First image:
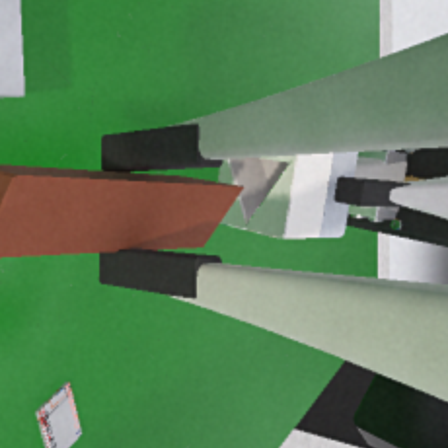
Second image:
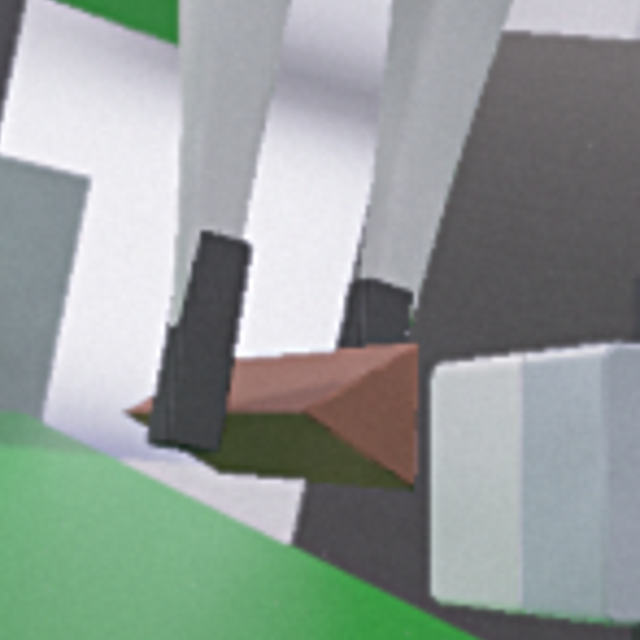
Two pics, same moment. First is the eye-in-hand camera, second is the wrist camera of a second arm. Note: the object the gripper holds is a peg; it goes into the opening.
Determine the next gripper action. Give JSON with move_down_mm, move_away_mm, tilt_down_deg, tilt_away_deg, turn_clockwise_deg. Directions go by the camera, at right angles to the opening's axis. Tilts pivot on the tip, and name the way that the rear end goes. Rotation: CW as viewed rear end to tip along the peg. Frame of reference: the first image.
{"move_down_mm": -7.1, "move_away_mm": 8.0, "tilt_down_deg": 0, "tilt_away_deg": 2, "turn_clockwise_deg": 0}
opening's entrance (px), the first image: (253, 179)
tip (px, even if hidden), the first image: (210, 203)
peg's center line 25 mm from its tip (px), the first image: (141, 201)
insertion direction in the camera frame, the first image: [0.79, 0.03, 0.62]
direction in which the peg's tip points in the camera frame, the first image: [0.76, 0.02, 0.65]
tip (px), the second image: (380, 415)
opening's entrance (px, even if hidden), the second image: (540, 483)
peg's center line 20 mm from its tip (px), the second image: (311, 415)
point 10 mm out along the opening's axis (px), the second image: (493, 483)
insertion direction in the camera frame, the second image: [0.62, -0.02, -0.79]
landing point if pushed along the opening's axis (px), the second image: (497, 406)
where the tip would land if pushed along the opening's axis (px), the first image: (275, 205)
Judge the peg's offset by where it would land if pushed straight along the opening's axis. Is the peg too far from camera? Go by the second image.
No
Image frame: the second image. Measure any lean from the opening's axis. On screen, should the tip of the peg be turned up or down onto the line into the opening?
up
